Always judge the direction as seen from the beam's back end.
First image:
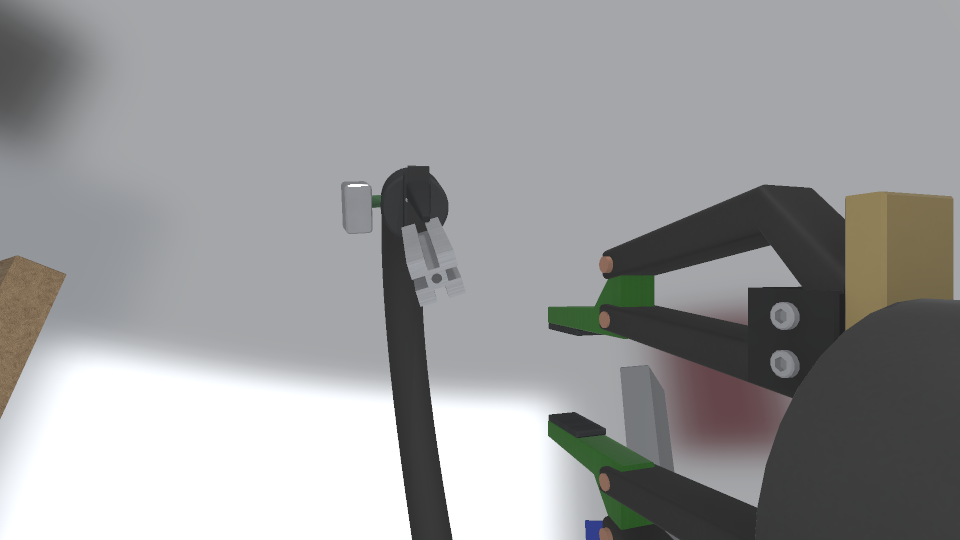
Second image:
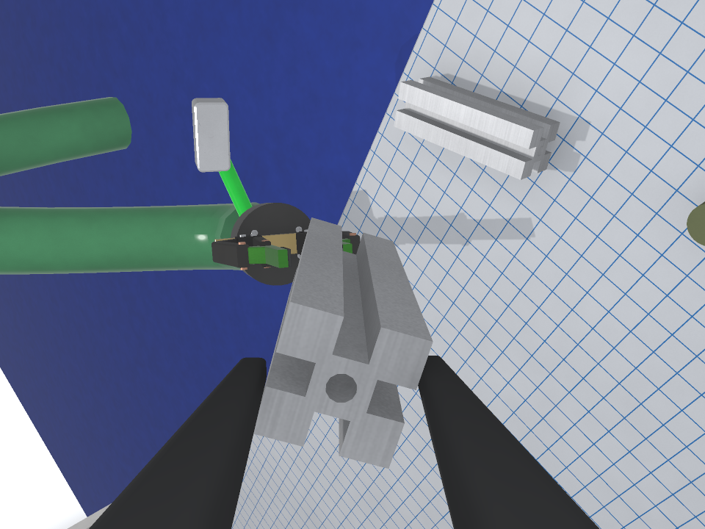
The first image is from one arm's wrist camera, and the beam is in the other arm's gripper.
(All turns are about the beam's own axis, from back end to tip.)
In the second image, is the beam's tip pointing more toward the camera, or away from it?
away

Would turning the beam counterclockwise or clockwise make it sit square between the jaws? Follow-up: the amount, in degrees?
16.9 degrees counterclockwise

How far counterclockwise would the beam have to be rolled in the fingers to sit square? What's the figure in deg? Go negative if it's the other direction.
16.9
